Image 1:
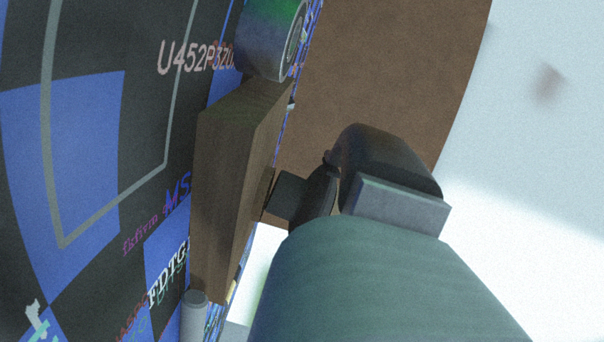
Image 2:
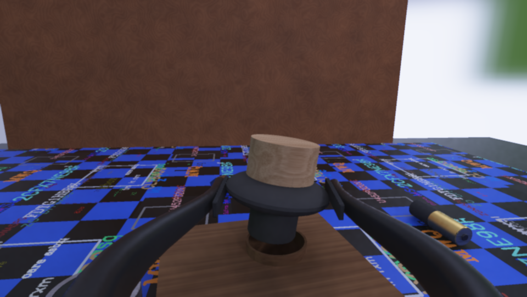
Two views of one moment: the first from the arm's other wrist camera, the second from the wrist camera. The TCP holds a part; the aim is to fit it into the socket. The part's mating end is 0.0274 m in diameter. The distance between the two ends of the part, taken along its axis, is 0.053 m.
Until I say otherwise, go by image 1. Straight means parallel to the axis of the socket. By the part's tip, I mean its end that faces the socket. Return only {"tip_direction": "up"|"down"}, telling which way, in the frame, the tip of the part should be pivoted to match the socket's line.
{"tip_direction": "down"}
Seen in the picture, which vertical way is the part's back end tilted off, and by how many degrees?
Down, 5.8°
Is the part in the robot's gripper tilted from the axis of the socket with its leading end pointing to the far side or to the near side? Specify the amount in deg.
near side, 5.7°
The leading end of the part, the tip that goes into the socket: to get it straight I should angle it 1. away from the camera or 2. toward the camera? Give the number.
1
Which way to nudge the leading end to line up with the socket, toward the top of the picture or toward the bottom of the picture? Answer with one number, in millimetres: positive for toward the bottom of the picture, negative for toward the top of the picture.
+4.0
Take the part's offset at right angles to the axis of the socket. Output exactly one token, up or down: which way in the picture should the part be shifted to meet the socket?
down
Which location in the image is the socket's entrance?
[267, 195]
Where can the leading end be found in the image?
[272, 190]
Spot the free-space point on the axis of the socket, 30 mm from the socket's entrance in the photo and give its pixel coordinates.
[316, 210]
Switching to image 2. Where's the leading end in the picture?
[270, 233]
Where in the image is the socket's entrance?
[276, 239]
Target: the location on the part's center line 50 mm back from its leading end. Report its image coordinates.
[284, 146]
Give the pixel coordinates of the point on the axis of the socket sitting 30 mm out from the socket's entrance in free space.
[277, 188]
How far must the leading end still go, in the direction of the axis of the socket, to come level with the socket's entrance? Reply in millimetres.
2.0 mm
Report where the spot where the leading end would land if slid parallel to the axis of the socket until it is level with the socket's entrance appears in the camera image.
[270, 236]
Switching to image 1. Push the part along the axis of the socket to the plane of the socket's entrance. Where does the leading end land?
[269, 189]
